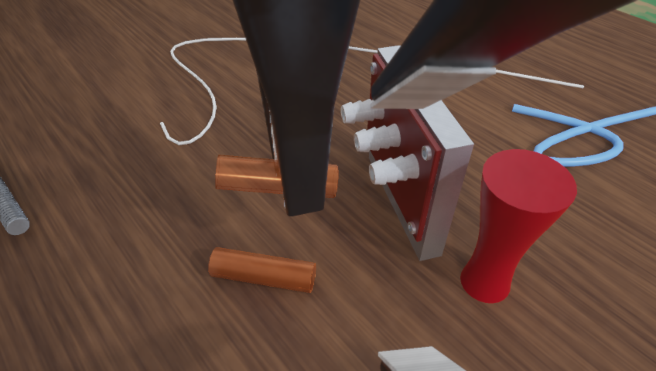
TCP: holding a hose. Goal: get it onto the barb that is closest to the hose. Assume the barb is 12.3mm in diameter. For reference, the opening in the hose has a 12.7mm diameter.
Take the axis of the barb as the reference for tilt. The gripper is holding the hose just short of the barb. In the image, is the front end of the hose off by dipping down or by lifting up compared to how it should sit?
down
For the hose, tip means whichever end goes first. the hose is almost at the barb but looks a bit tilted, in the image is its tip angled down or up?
its tip is angled down.
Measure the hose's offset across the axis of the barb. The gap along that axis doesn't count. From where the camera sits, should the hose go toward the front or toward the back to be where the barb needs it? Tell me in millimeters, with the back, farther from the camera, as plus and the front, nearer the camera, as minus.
+5.4 mm
